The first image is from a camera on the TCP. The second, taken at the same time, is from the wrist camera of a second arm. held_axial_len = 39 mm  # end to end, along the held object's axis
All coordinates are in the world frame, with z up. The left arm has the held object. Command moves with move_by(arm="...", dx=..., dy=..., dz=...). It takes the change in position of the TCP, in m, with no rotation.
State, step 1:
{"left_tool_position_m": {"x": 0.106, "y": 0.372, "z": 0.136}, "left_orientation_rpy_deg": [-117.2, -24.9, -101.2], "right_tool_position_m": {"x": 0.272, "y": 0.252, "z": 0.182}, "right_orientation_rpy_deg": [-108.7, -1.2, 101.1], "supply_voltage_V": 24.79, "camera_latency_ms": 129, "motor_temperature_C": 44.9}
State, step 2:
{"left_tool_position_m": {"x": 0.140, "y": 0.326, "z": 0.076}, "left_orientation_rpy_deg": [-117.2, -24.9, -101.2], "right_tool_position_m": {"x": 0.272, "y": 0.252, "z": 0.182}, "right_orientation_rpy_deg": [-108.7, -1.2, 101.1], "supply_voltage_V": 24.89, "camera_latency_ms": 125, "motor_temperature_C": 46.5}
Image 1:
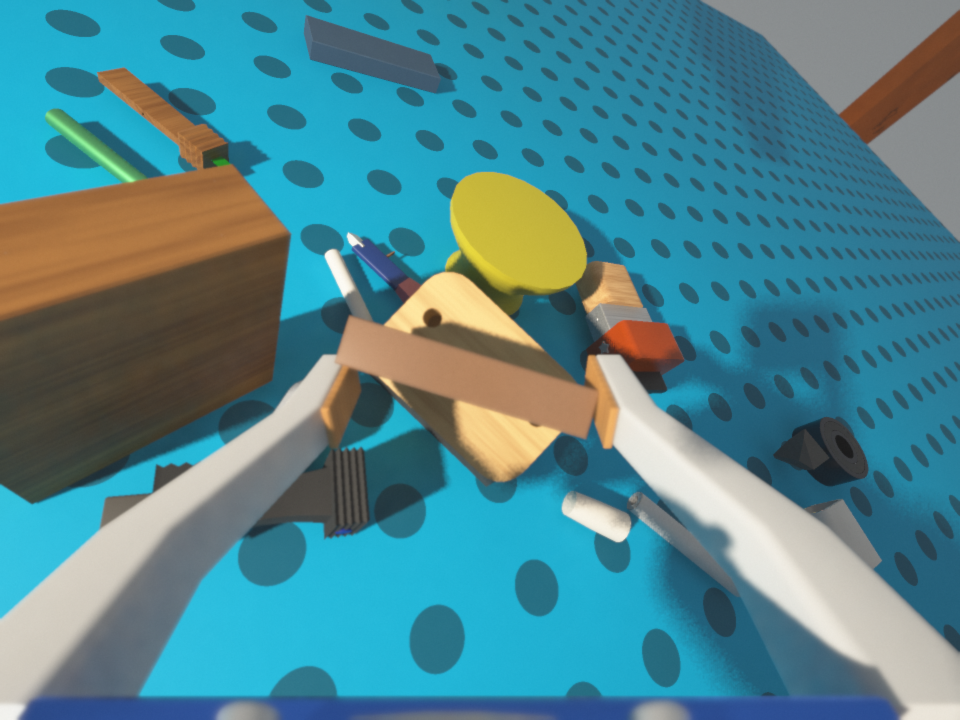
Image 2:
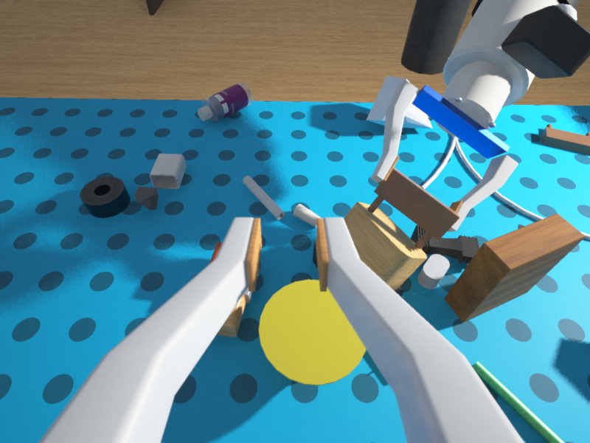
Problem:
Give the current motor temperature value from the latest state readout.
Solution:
46.5 C
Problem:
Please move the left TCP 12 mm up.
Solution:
move_by(arm="left", dx=0.000, dy=0.000, dz=0.012)
